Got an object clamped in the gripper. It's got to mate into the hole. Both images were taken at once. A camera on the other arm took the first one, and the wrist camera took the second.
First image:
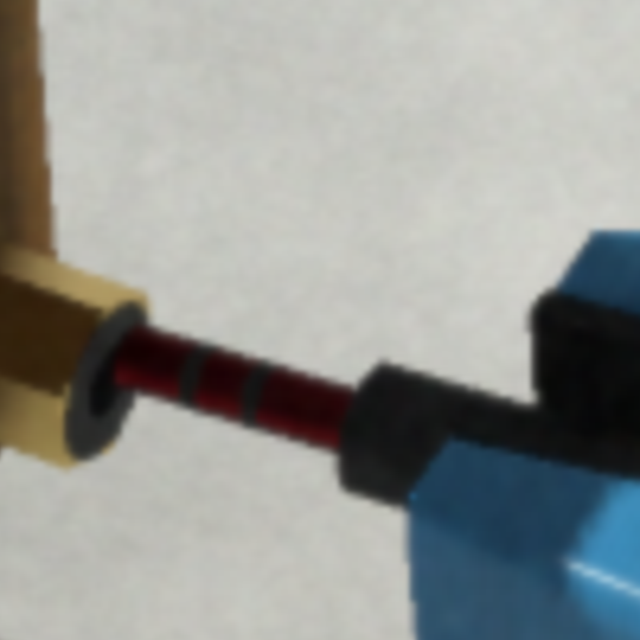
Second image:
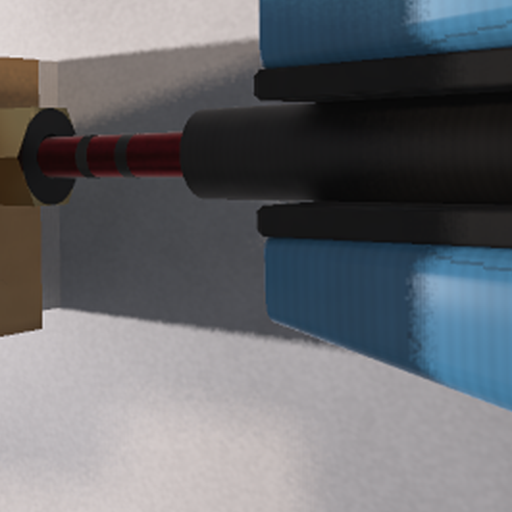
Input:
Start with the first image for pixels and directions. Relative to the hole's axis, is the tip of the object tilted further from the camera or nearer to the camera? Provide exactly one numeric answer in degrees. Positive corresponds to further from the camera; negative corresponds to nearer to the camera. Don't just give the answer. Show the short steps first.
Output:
Tip at (123, 353)
10 mm back along its center line: (296, 406)
If it were straight, that would be at (296, 417)
The difference has a component of 3.4 px nearer to the camera
At about 6.96 px/mm, that's 3.4 / 6.96 = 0.5 mm
Its rear end leans asin(0.5 / 10) = 3° that way, so its tip points further from the camera
=> 3
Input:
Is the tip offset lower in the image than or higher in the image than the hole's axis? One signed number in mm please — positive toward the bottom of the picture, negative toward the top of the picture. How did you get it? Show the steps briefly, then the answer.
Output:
Tip at (123, 353), hole at (107, 381)
Gap along the axis ≈ 1.1 mm
Pushed straight in, it lands at (104, 346)
Its miss has a component of 31.5 px toward the top of the picture
Scale that way ≈ 19.71 px/mm
Offset = 31.5 / 19.71 = 1.6 mm
=> -1.6
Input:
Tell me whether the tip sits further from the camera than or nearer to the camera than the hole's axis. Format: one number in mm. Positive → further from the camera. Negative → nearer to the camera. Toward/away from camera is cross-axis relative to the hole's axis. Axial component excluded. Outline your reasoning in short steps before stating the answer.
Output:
The first image: tip at (123, 353), hole at (107, 381)
The second image: tip at (45, 157), hole at (51, 156)
Let g be the gap along the axis, d the offset away from the first image's camera, and s the offset downward in the first image
s ≈ -1.6 mm
In the first image it looks 0.3 mm out along the axis: 0.92 g + 0.39 d = 0.3
In the second image it looks 0.1 mm across the axis (down is positive): -0.66 d + 0.75 s = 0.1
Solving: g = 1.2 mm, d = -2.0 mm
=> -2.0
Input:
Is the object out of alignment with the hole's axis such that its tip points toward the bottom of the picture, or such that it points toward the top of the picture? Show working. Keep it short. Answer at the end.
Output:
Tip at (123, 353)
10 mm back along its center line: (296, 406)
If it were straight, that would be at (296, 417)
The difference has a component of 10.7 px toward the top of the picture
At about 20.21 px/mm, that's 10.7 / 20.21 = 0.5 mm
Its rear end leans asin(0.5 / 10) = 3° that way, so its tip points toward the bottom of the picture
=> down
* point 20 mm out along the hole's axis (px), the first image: (456, 511)
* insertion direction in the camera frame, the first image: [-0.89, -0.28, 0.36]
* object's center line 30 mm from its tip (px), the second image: (466, 148)
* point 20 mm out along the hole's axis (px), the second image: (299, 153)
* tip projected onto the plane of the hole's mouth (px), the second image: (34, 157)
